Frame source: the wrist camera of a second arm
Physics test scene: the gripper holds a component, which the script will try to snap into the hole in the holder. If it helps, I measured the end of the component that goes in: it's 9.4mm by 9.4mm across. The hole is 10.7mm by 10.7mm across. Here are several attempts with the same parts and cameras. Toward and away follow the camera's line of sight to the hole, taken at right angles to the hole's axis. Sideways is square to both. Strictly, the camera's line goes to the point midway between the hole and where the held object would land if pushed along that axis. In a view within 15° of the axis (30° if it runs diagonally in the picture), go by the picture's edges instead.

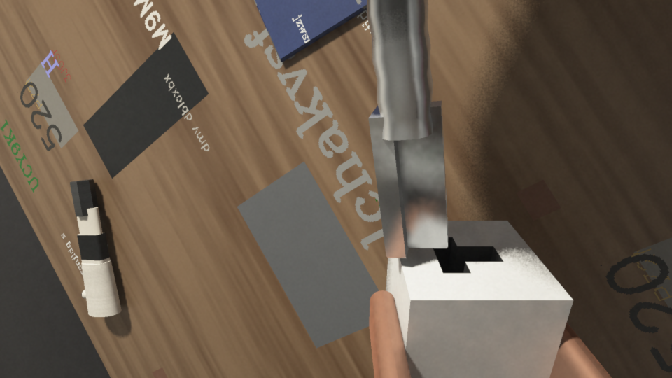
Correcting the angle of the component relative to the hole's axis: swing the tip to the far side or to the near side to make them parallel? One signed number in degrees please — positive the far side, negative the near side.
-3.0
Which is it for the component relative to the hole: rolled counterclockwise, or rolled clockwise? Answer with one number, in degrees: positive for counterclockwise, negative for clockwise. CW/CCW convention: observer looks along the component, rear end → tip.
-15.6
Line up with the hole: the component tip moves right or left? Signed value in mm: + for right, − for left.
8
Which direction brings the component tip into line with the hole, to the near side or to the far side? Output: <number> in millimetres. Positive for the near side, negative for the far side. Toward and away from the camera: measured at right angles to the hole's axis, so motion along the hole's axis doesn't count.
-3
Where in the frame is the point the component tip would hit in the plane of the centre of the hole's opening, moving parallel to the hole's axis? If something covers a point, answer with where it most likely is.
[417, 254]

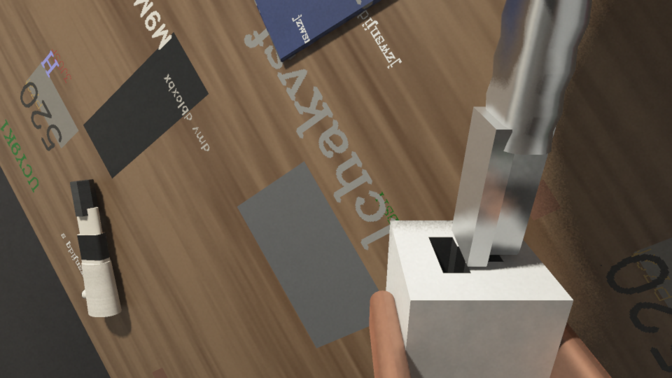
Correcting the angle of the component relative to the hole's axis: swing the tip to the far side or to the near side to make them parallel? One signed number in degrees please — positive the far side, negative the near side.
-4.9
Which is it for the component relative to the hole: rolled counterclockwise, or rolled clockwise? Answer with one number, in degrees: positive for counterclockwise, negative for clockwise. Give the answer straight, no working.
0.0
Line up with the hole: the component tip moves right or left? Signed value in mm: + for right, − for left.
-3
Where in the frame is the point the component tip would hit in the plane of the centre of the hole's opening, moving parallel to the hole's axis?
[485, 254]

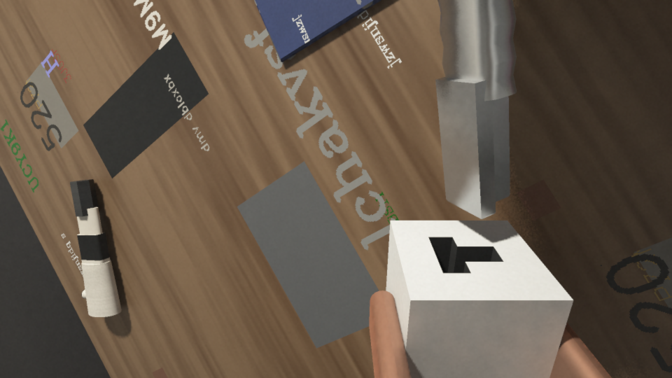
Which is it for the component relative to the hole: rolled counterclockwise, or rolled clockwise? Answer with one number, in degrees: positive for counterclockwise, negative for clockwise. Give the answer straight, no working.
23.2
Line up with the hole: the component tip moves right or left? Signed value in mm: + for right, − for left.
-1
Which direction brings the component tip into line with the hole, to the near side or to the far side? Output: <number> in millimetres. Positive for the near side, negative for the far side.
10
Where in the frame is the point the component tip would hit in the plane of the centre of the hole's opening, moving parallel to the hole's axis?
[478, 228]

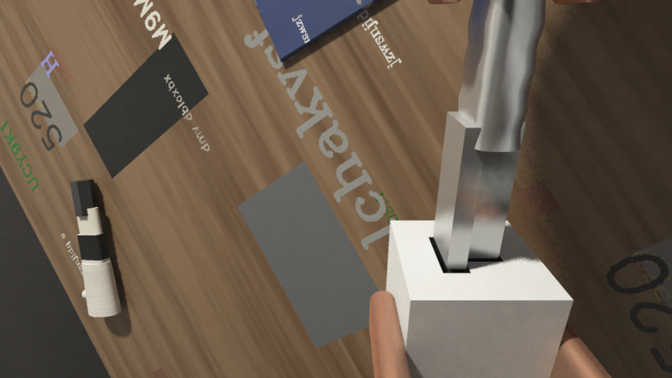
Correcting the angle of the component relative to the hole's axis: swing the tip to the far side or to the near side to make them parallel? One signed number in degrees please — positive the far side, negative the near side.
0.0
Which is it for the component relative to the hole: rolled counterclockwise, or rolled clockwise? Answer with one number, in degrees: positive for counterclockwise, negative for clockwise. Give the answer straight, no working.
0.0
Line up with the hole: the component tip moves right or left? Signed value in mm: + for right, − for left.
0
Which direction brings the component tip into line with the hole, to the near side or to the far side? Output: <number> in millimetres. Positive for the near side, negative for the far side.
0
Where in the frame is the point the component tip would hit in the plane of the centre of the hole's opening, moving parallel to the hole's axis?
[466, 253]
